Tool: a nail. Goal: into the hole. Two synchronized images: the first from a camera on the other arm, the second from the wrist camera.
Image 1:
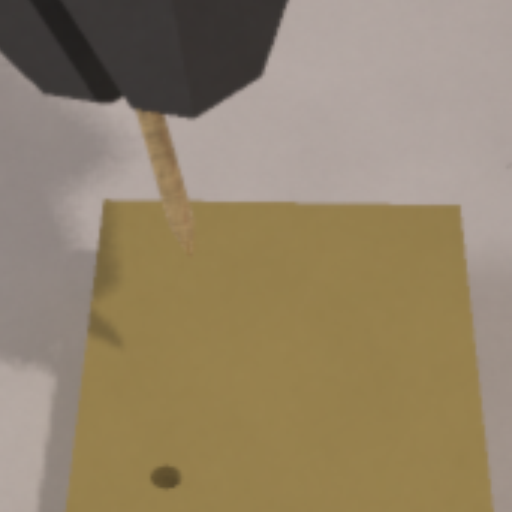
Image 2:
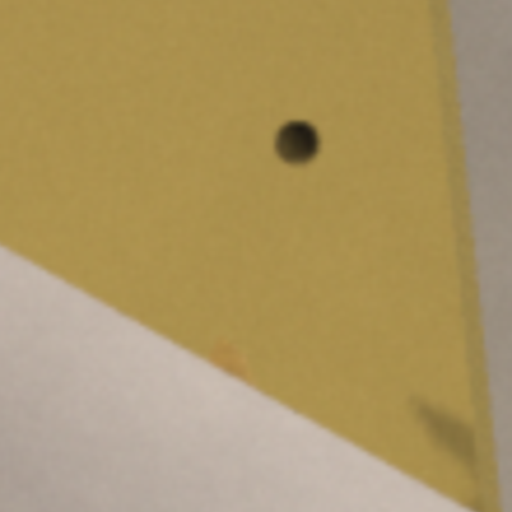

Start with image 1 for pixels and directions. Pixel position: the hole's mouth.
(166, 477)

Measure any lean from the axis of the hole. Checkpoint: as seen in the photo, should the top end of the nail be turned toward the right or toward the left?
right

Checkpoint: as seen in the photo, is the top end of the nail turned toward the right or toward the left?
left

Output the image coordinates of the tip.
(191, 256)

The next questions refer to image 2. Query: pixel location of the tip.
(221, 340)

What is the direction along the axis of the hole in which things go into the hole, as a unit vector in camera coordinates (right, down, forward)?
[0.32, -0.34, 0.88]

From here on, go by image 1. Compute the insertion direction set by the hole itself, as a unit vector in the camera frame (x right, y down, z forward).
[0.06, 0.71, 0.71]

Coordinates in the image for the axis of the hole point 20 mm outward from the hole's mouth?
(164, 336)

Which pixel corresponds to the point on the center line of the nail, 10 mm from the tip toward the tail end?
(165, 166)

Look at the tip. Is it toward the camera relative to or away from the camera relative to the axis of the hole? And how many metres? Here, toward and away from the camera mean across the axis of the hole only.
0.009 m away

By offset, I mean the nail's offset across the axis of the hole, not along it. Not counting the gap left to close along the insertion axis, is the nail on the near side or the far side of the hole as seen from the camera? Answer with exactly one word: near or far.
far

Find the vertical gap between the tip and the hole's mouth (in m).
0.023

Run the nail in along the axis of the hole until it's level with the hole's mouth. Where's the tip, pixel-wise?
(190, 419)

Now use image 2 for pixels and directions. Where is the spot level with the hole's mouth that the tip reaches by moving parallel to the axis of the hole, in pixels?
(282, 265)

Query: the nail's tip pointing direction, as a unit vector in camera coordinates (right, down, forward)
[0.02, -0.50, 0.87]

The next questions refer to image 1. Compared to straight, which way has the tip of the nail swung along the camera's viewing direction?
Toward the camera

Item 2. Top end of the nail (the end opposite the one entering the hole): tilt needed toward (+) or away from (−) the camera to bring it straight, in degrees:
12.9°

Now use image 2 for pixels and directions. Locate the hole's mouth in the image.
(297, 143)
